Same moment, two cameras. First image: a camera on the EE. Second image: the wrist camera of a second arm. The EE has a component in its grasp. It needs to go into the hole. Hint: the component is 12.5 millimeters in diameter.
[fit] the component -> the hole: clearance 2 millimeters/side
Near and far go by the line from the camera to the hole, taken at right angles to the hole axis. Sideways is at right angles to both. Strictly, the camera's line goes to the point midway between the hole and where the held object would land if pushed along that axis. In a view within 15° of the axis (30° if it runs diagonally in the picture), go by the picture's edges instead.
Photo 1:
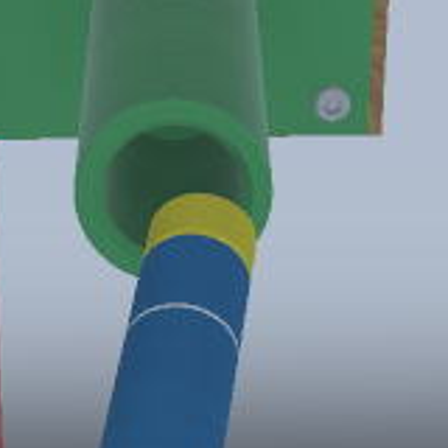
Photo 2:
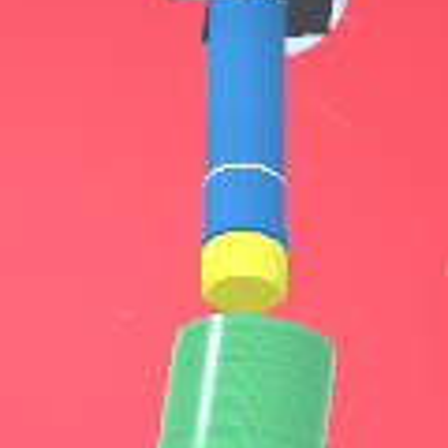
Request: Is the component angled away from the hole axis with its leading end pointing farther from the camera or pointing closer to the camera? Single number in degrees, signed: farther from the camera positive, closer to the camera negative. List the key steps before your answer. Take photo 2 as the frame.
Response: Leading end at [244, 295]
50 mm back along its center line: [246, 62]
If it were straight, that would be at [281, 32]
The difference has a component of 29.6 px farther from the camera
At about 3.18 px/mm, that's 29.6 / 3.18 = 9.3 mm
Its tail end leans asin(9.3 / 50) = 11° that way, so its leading end points closer to the camera
Answer: -11
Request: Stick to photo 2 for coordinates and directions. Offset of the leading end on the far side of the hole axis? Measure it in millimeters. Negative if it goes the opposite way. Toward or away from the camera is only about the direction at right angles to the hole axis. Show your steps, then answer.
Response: Photo 2: leading end at [244, 295], hole at [257, 344]
Photo 1: leading end at [203, 233], hole at [173, 195]
Let g be the gap along the axis, d the offset away from photo 2's camera, and s the offset to the right in photo 2
s ≈ -2.9 mm
In photo 2 it looks 7.5 mm out along the axis: 0.92 g - 0.4 d = 7.5
In photo 1 it looks 3.6 mm across the axis (right is positive): -0.89 d - 0.46 s = 3.6
Solving: g = 7.0 mm, d = -2.5 mm
Answer: -2.5
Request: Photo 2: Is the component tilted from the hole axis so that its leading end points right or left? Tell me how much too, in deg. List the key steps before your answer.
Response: Leading end at [244, 295]
50 mm back along its center line: [246, 62]
If it were straight, that would be at [281, 32]
The difference has a component of 31.3 px left
At about 6.35 px/mm, that's 31.3 / 6.35 = 4.9 mm
Its tail end leans asin(4.9 / 50) = 6° that way, so its leading end points right
Answer: Right, 6 deg
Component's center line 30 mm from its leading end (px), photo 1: [171, 402]
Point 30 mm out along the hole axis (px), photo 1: [172, 316]
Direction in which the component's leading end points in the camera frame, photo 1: [0.14, -0.70, 0.70]
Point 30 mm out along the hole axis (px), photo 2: [280, 179]
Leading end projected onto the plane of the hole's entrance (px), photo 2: [238, 335]
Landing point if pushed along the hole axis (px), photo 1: [203, 207]
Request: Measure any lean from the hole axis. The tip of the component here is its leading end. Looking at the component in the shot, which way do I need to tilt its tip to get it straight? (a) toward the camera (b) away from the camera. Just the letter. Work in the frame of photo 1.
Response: b
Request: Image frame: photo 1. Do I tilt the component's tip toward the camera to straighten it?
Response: No.
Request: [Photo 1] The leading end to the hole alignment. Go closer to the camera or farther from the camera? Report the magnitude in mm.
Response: Closer, 1.5 mm
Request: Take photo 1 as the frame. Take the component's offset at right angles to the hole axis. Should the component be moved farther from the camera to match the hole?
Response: No
